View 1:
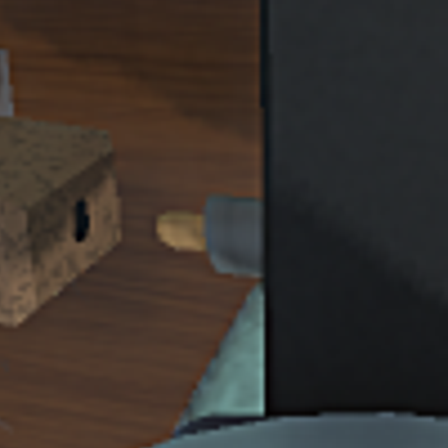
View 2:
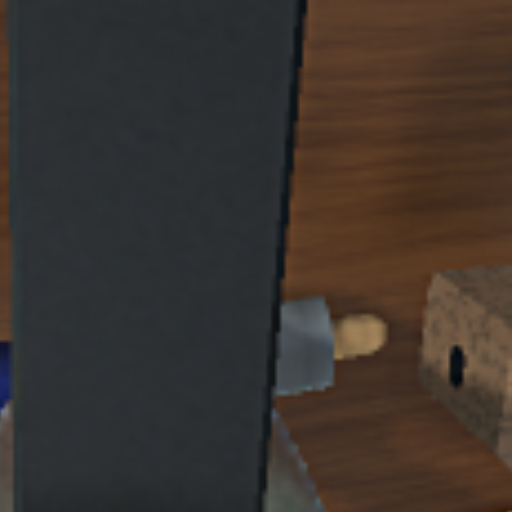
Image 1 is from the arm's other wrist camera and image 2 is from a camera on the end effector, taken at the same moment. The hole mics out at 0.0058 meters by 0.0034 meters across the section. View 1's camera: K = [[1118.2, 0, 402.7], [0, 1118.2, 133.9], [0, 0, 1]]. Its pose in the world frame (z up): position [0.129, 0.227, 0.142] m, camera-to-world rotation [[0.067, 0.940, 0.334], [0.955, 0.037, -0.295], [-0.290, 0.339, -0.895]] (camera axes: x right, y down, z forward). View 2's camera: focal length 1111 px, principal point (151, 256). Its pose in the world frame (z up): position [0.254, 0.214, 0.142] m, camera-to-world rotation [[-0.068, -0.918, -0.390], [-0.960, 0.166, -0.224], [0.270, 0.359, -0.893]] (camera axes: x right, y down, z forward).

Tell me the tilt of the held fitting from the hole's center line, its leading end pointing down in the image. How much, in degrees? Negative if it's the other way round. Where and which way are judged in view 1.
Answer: +3

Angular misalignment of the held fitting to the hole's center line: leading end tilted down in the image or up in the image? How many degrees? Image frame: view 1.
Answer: down, 3°

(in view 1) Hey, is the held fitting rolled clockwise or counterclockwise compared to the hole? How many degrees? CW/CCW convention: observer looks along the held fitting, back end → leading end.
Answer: Unclear from this view: somewhere between 12° clockwise and 17° counterclockwise. A closer look or another angle would help.

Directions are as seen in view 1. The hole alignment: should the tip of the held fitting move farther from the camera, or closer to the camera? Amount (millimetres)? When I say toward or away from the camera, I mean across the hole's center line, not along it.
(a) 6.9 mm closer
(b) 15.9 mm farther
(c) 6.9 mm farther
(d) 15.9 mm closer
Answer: a

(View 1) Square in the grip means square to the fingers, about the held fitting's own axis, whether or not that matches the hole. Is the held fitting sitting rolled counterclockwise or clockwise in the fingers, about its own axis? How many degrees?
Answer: Unclear from this view: probably between 3° counterclockwise and 31° counterclockwise. A closer look or another angle would help.
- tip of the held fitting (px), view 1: (160, 228)
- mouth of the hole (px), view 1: (81, 220)
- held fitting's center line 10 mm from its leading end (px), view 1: (230, 235)
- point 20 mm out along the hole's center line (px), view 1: (225, 243)
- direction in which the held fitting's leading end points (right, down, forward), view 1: [-0.96, -0.07, 0.29]
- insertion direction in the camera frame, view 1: [-0.96, -0.12, 0.26]
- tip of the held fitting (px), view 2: (381, 331)
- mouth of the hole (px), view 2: (456, 366)
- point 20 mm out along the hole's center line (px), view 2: (311, 384)
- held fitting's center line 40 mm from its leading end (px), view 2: (81, 382)
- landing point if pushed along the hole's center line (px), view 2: (434, 325)
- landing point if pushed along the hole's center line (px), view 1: (109, 220)
